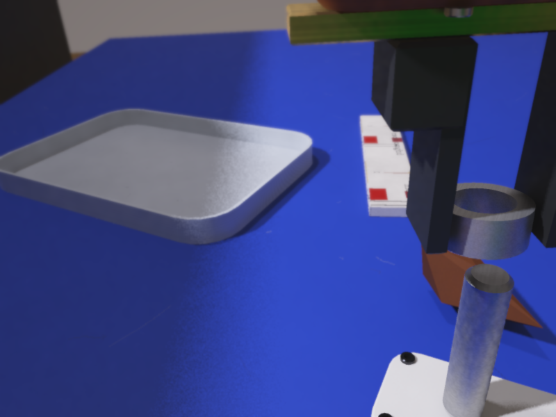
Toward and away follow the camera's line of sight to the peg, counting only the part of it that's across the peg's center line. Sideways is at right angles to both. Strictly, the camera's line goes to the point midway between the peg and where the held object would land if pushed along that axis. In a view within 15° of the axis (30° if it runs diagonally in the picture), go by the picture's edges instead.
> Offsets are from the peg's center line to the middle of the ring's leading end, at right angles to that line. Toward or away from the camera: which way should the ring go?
Away from the camera

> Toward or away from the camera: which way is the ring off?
Toward the camera

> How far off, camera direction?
2.5 mm too close to the camera.

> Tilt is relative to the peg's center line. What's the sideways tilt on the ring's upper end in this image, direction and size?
Left, 3°

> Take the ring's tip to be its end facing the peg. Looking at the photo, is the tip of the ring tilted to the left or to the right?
To the right.

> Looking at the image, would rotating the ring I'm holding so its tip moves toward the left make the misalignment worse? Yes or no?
No

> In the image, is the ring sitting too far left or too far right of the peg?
Left

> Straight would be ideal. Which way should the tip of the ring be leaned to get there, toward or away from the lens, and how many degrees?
Away from the lens, 4°

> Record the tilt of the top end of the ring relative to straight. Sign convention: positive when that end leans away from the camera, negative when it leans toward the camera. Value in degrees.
4°

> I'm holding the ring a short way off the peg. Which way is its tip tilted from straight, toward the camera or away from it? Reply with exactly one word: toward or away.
toward
